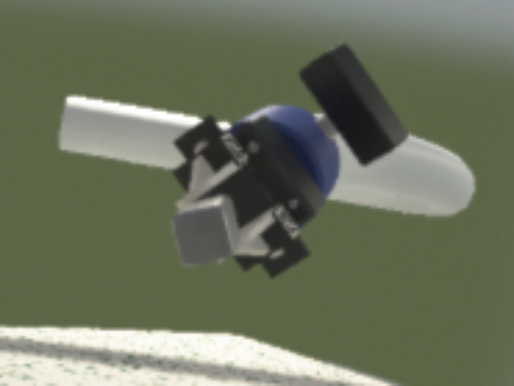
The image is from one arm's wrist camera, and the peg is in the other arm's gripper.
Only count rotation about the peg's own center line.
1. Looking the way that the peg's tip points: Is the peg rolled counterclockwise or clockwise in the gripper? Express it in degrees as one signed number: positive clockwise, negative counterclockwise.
-23

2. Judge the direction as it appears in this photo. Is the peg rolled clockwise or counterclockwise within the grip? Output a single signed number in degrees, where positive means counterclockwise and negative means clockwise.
-23

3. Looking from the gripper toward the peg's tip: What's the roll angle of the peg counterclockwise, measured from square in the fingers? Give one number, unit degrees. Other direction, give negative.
+23
